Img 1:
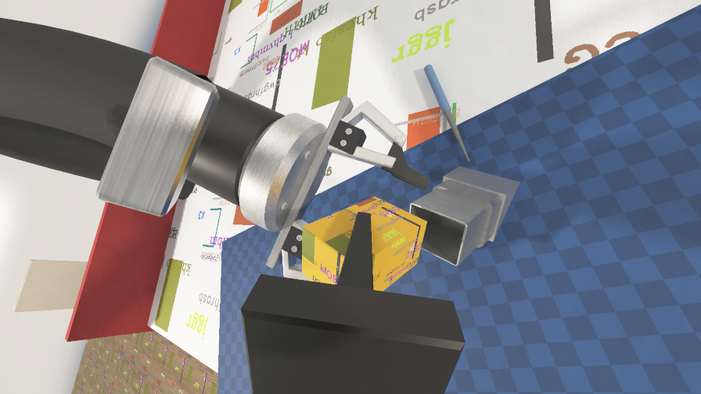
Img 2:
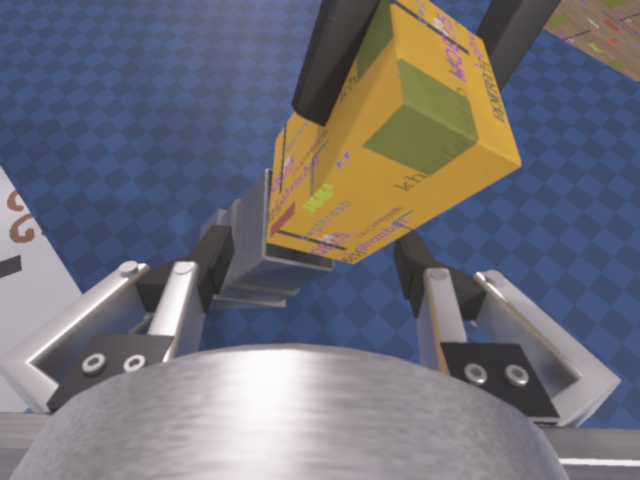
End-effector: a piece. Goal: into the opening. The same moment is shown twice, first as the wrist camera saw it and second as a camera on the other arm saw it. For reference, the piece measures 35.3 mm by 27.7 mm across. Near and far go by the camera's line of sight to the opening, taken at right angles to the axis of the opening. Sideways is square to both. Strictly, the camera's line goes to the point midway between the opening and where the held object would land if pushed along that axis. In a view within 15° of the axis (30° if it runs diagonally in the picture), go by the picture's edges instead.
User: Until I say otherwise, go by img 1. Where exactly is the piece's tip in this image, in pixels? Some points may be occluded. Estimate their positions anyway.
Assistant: (395, 228)

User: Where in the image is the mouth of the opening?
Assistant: (433, 233)

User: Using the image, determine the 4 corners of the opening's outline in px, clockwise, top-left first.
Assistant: (411, 204), (465, 225), (456, 265), (407, 240)

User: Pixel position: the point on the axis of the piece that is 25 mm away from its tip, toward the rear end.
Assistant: (367, 245)

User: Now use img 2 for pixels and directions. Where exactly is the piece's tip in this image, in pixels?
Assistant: (313, 201)

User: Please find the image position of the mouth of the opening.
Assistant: (300, 219)

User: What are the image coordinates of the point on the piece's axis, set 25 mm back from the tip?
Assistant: (362, 153)

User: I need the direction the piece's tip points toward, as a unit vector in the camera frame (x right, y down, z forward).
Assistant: [-0.50, 0.39, 0.78]

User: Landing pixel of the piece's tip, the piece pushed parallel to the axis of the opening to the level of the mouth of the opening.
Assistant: (273, 234)

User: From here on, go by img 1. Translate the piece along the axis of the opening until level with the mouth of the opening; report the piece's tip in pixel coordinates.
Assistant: (422, 212)

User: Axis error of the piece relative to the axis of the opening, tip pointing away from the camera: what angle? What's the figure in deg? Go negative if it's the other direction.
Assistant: 3

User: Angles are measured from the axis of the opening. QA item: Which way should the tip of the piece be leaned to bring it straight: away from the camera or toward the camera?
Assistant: The tip should be leaned 3° toward the camera.

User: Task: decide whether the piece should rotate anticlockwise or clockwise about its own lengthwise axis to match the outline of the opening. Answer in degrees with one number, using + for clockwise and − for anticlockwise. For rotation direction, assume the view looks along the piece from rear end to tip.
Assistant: -3

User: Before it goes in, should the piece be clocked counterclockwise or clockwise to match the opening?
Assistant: counterclockwise

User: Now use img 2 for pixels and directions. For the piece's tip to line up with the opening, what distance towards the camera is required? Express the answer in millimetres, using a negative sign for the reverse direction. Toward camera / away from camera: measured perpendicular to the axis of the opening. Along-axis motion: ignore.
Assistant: -15

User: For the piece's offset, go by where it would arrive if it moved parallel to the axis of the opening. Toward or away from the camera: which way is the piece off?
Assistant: Toward the camera
